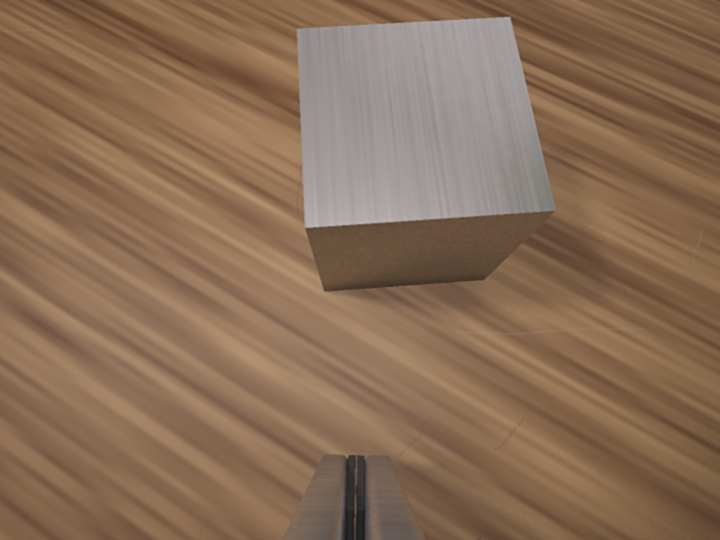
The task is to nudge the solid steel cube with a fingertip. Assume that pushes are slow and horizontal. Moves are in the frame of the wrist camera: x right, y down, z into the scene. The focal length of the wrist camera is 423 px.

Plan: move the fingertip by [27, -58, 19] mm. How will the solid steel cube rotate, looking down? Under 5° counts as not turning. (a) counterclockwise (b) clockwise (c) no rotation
a

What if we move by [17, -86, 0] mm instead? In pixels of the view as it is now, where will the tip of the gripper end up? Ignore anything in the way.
[425, 117]

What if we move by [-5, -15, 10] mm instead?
[336, 395]

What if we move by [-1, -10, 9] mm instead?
[353, 417]
